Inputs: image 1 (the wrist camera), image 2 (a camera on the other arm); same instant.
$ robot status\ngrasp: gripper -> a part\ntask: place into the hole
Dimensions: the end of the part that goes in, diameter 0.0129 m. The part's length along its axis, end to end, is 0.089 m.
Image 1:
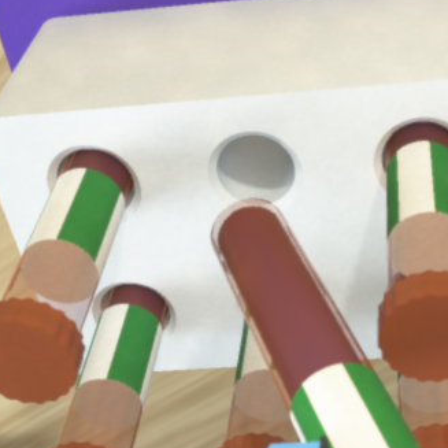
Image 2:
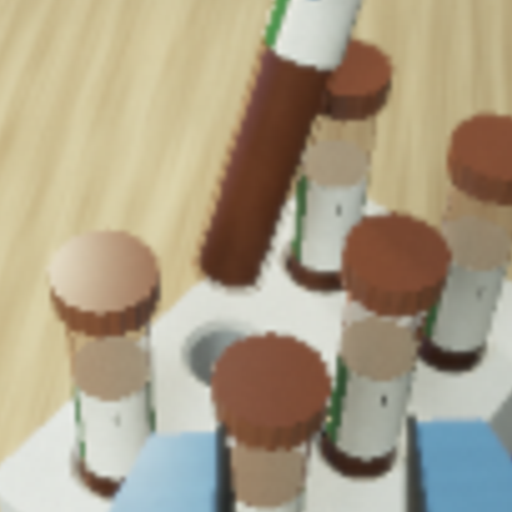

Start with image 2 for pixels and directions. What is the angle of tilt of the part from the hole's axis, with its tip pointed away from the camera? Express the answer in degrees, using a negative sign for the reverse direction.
-16
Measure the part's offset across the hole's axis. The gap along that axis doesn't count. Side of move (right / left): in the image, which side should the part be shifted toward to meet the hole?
Right
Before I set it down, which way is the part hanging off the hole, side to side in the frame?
Left
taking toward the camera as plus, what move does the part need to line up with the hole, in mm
+1.5 mm
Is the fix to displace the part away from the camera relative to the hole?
No
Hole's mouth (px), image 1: x=255, y=175
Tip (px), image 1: x=246, y=229
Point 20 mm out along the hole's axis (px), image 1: x=244, y=237
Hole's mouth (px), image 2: x=227, y=354
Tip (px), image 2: x=226, y=276
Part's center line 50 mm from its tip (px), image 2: x=313, y=14
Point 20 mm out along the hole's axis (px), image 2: x=230, y=283
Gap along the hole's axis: 20.2 mm
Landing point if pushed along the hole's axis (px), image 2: x=223, y=348
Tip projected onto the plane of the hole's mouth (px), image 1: x=257, y=167
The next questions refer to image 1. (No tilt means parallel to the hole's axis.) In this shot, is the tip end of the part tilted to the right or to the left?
It's tilted to the left.
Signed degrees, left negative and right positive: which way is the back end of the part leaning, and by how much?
+21°
